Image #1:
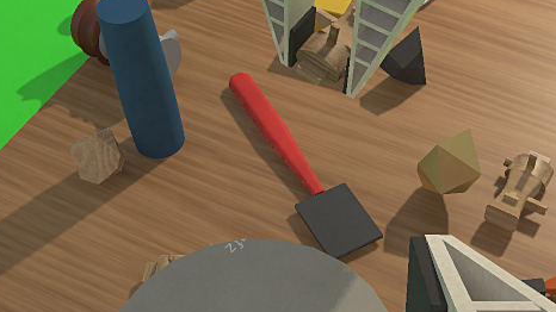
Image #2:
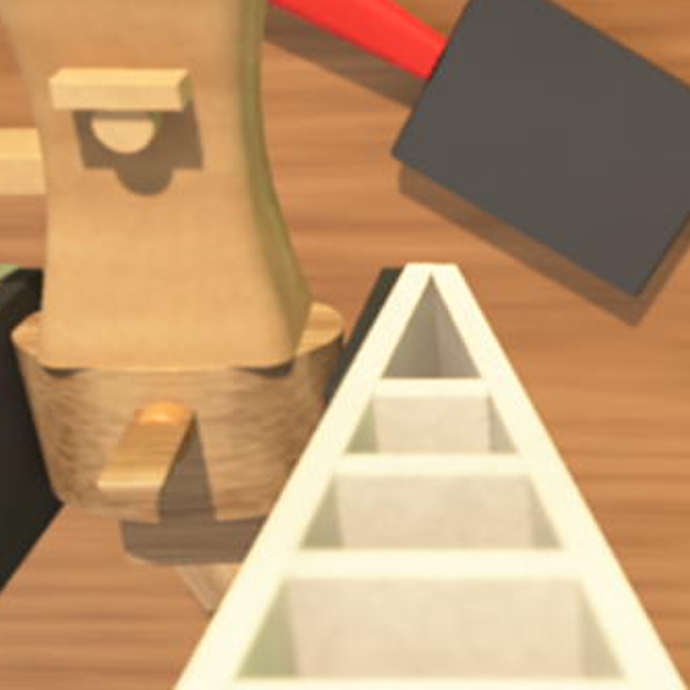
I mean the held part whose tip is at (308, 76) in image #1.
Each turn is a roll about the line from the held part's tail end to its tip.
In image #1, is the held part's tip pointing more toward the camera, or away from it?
toward
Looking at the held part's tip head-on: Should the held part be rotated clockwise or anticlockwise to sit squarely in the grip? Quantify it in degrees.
anticlockwise, 5°
